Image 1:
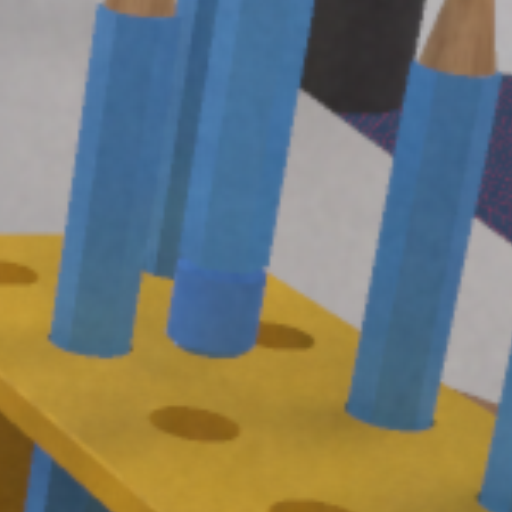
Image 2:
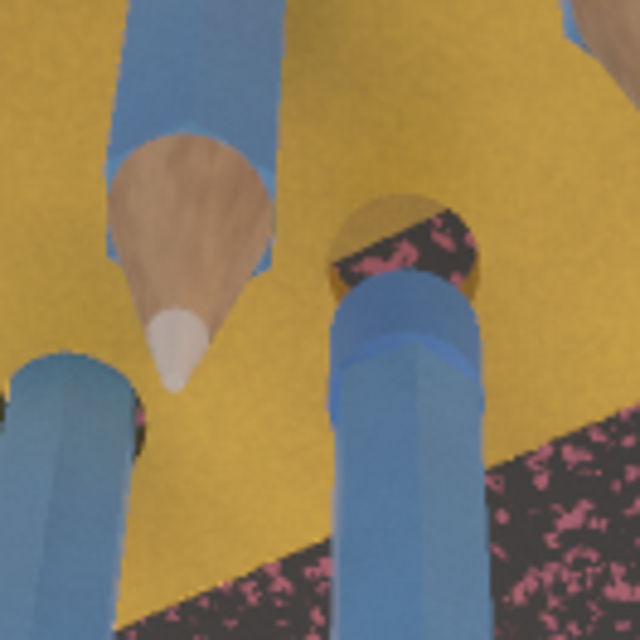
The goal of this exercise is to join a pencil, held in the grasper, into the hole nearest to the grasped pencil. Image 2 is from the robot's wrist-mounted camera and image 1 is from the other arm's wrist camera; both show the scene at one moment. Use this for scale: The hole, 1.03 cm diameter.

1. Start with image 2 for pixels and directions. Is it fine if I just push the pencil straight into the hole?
Yes. It's lined up and straight, so push it straight in.
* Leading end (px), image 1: (209, 346)
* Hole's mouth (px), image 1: (194, 423)
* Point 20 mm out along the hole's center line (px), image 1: (222, 254)
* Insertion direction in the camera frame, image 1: [-0.09, 0.94, 0.33]
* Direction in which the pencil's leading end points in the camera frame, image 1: [-0.09, 0.94, 0.33]
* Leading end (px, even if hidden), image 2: (404, 334)
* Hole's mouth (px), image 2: (404, 268)
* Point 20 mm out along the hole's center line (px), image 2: (406, 421)
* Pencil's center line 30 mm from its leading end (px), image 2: (409, 591)
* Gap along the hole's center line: 9.3 mm
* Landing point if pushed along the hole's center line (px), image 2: (403, 266)
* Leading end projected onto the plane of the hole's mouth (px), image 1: (196, 424)
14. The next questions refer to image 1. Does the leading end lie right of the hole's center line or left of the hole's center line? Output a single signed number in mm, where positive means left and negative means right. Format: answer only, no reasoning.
-0.2
